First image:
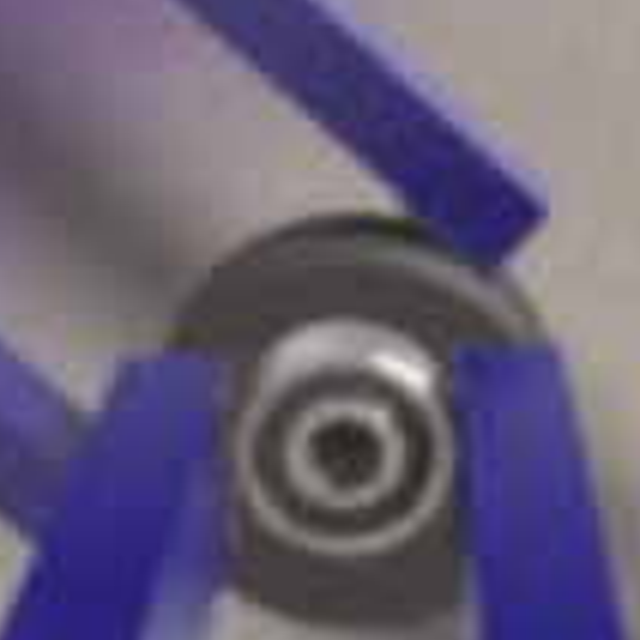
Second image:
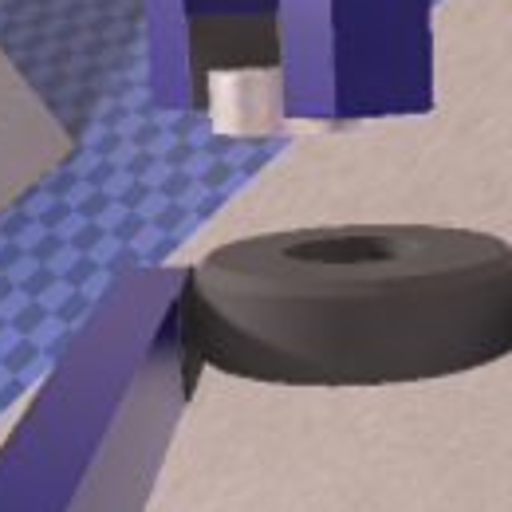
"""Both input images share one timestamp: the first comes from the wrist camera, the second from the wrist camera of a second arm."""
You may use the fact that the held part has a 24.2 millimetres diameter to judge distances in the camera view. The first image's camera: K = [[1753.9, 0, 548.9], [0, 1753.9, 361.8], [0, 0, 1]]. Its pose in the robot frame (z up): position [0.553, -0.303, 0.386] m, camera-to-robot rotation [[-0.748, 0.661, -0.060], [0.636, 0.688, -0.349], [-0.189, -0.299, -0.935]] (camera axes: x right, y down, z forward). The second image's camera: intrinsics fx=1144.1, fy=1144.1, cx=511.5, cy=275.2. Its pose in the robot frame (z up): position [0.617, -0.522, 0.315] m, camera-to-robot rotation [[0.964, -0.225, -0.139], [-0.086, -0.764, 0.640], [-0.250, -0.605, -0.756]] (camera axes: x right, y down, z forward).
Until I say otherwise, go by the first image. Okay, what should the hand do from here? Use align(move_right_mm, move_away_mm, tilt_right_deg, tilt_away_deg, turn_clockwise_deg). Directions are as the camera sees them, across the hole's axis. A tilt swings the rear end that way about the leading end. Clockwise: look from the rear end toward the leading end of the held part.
align(1.8, 12.2, 0, 0, 0)
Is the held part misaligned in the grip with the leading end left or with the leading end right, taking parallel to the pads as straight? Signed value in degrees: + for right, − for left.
0
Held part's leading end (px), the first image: (347, 422)
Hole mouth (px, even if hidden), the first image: (360, 446)
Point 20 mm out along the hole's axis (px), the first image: (355, 513)
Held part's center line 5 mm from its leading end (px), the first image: (346, 439)
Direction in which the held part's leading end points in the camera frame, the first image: [-0.07, -0.35, 0.93]
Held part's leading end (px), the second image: (290, 128)
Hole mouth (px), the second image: (355, 249)
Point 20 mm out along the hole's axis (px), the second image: (350, 132)
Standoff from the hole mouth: 21.5 mm
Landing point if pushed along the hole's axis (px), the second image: (297, 260)
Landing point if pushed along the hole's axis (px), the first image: (353, 357)
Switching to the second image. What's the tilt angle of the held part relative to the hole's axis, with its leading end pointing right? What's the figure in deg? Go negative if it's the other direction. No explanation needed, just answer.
0
